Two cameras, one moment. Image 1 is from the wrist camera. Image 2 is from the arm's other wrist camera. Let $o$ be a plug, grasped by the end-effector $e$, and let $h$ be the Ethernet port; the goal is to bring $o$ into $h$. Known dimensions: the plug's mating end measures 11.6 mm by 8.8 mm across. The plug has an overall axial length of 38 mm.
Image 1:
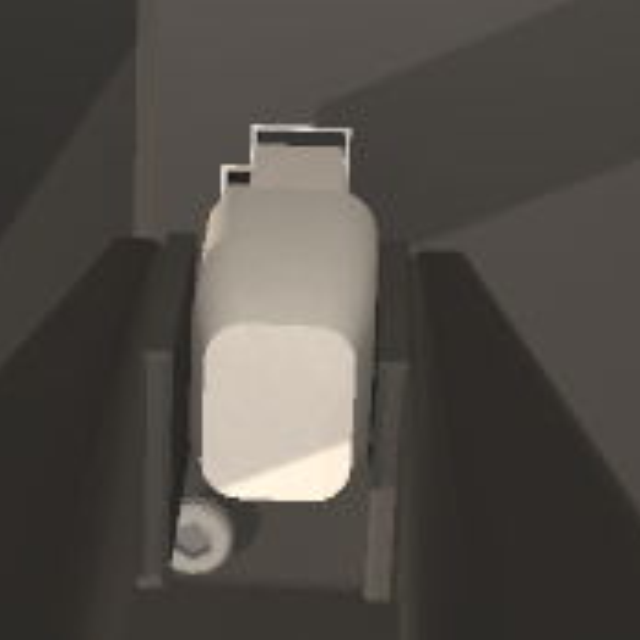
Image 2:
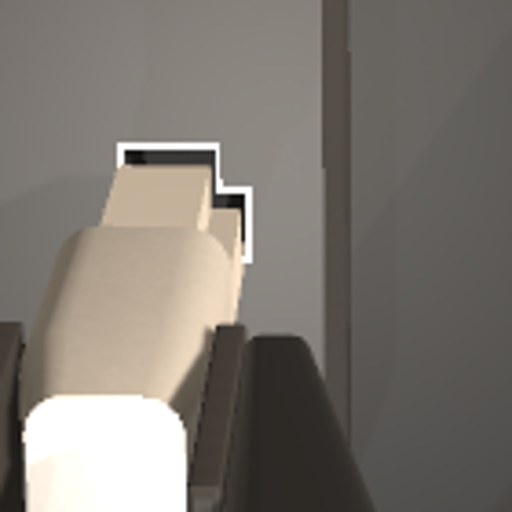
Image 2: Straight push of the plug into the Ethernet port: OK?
Yes. It's lined up and straight, so guide it straight in.
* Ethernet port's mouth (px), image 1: [297, 204]
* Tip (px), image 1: [296, 217]
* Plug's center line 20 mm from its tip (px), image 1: [287, 312]
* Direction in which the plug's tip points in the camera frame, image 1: [0.13, -0.40, 0.91]
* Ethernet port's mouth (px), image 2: [170, 223]
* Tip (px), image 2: [166, 239]
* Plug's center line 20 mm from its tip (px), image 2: [137, 359]
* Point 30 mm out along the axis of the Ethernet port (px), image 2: [126, 408]
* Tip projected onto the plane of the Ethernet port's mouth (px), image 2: [170, 222]
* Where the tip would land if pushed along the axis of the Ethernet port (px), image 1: [297, 204]
